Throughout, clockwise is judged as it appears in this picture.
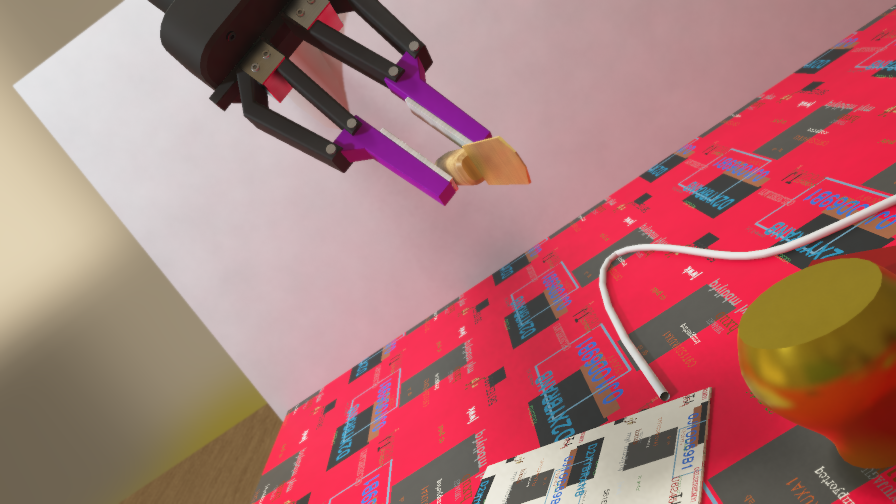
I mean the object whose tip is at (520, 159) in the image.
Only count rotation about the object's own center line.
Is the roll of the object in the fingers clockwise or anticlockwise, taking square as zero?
Clockwise
